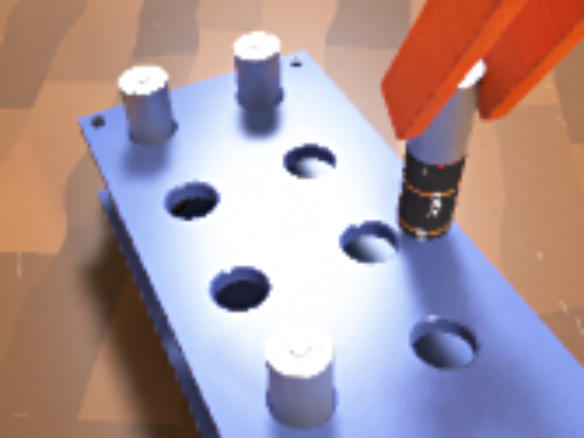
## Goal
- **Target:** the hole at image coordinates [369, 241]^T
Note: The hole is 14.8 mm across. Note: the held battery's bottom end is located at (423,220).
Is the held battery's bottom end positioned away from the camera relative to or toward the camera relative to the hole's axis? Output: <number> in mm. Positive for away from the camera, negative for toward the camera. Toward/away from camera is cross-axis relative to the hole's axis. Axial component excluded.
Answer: 5.8

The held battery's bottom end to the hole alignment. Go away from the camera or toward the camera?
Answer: toward

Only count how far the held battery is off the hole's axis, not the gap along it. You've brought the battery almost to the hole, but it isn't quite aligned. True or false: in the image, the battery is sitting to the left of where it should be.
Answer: False

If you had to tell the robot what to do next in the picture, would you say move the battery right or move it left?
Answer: I'd say move it left.

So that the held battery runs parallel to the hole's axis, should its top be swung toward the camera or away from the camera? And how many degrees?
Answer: 4 degrees away

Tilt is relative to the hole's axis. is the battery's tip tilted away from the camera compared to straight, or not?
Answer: yes
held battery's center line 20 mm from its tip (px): (433,165)
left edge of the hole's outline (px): (341,239)
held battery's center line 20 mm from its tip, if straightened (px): (430,161)
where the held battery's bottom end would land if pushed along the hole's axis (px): (422,229)
